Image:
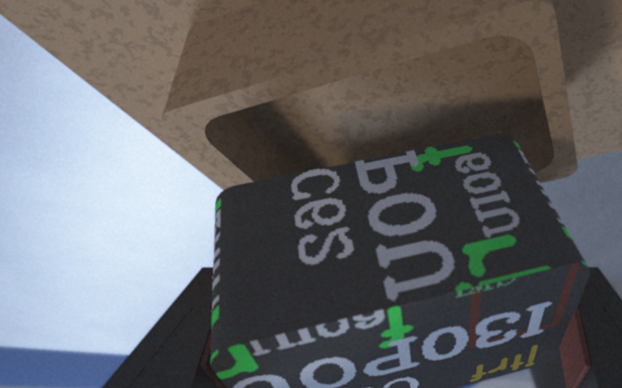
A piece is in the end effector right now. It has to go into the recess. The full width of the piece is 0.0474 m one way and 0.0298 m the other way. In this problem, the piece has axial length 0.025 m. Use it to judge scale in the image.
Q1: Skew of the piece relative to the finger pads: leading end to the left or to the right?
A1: left

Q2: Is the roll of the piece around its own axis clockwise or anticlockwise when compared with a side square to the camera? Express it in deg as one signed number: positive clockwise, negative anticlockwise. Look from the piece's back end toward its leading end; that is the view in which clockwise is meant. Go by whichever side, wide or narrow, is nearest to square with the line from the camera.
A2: 4

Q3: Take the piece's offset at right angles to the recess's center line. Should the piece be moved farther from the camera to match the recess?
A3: No

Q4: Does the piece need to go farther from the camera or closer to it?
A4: Closer to the camera, by 11.2 mm.

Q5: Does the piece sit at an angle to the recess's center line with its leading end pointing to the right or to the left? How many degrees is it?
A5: left, 11°

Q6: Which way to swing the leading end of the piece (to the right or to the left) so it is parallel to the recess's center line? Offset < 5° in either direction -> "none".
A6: right

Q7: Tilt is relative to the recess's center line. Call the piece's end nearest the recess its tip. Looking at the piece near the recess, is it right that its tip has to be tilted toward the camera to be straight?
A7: Yes

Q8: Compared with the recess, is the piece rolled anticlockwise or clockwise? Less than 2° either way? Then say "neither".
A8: clockwise

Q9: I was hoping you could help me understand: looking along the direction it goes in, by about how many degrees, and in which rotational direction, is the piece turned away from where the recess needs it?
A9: 19° clockwise
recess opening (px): x=389, y=148
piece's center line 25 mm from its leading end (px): x=415, y=355
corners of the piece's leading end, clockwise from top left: x=207, y=190, x=520, y=129, x=503, y=243, x=262, y=299
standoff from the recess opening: 0.71 cm
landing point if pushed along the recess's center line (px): x=380, y=187
